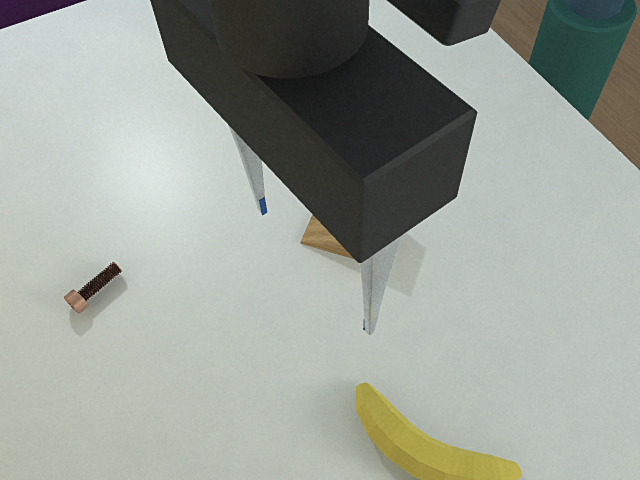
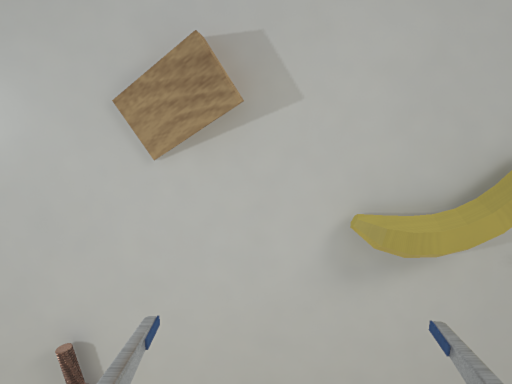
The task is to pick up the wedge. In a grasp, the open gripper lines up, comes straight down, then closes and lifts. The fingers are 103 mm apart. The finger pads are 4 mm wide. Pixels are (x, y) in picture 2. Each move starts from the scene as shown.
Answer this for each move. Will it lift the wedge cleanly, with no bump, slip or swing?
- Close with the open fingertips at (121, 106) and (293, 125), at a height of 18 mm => No
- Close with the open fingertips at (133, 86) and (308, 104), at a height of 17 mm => No
